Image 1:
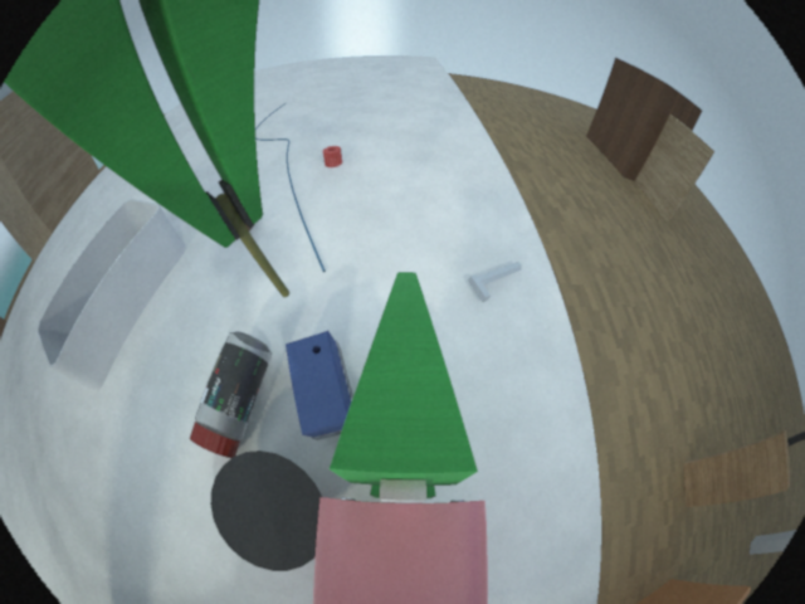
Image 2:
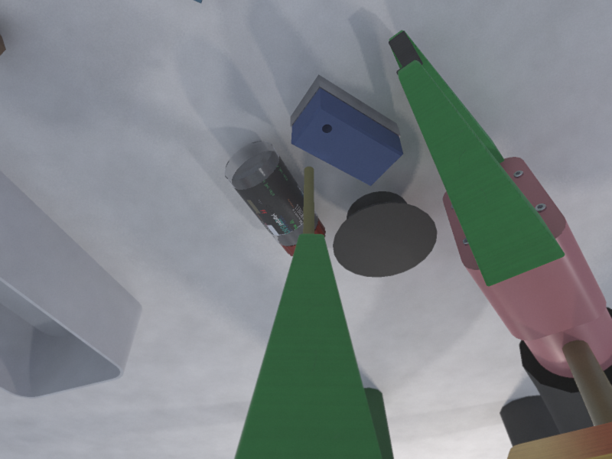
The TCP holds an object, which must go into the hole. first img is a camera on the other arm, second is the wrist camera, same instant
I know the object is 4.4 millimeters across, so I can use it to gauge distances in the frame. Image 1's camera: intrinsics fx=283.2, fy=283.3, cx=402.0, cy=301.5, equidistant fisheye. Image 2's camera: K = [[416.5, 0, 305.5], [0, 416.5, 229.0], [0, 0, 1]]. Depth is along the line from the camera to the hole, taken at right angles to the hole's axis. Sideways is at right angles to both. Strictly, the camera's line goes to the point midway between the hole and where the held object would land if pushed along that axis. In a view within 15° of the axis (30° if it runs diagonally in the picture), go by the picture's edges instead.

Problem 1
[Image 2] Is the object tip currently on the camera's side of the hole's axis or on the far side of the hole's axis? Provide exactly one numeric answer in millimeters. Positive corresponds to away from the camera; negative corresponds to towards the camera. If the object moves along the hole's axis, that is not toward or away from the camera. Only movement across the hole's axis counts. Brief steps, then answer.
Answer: Image 2: tip at (309, 169), hole at (327, 128)
Image 1: tip at (286, 294), hole at (316, 349)
Let g be the gap along the axis, d the offset away from image 2's camera, and s the offset to the right in image 2
s ≈ -9.1 mm
In image 2 it looks 17.2 mm out along the axis: 0.56 g + 0.83 d + 0.03 s = 17.2
In image 1 it looks 6.1 mm across the axis (right is positive): -0.99 d + 0.13 s = 6.1
Solving: g = 42.1 mm, d = -7.4 mm
Answer: -7.4
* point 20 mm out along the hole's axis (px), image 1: (304, 335)
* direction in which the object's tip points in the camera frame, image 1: [0.06, 0.50, 0.87]
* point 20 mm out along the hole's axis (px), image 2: (328, 151)
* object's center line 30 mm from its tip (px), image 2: (308, 217)
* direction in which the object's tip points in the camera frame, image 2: [0.01, -0.74, 0.67]
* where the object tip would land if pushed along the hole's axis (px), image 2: (309, 117)
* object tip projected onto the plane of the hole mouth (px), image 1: (314, 331)
